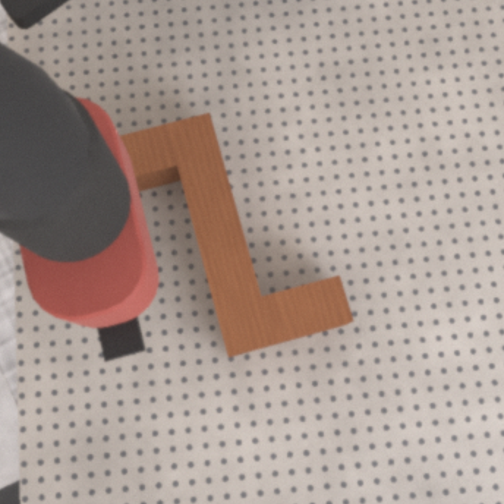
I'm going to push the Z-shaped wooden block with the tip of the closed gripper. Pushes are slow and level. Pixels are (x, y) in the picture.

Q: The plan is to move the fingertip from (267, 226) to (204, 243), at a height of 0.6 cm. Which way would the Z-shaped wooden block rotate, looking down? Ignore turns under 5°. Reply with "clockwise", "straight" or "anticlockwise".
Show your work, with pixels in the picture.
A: In the picture, it goes mostly left.
The center of mass is at (219, 235).
The push's line passes through the center of mass.
Pushing left, through the center of mass, slides it with almost no turn.
Answer: straight
